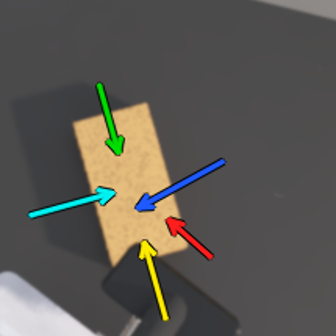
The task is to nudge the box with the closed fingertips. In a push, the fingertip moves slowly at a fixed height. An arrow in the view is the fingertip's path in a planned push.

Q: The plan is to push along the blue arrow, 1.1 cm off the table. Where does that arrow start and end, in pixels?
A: From [222, 161] to [138, 207]

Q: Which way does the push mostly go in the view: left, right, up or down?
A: left

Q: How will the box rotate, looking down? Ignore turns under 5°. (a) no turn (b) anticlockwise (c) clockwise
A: c
